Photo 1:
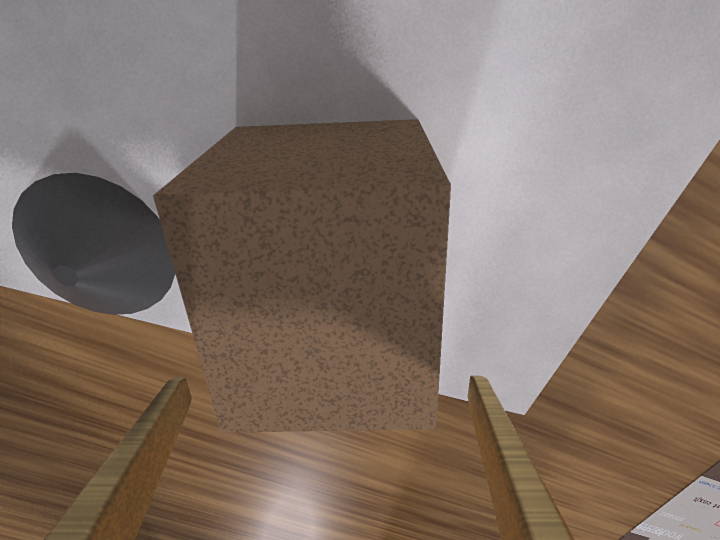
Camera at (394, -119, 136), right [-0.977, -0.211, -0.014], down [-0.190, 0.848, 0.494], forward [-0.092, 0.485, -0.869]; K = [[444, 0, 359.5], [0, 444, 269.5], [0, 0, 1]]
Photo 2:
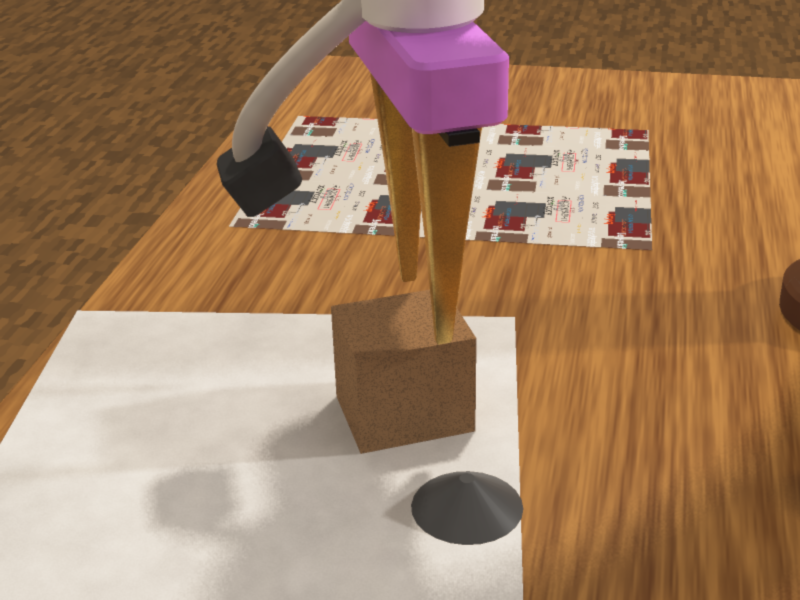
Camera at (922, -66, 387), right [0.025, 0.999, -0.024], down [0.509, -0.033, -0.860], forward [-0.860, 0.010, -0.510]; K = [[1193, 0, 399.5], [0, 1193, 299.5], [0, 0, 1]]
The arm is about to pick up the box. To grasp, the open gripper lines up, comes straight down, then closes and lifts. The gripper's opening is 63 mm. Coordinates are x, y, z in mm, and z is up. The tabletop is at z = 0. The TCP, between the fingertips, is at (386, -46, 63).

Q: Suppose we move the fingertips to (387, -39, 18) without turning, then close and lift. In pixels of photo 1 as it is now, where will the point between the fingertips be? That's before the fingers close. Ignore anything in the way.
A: (332, 301)

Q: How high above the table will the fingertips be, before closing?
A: 18 mm

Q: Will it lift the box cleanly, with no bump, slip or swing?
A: Yes.
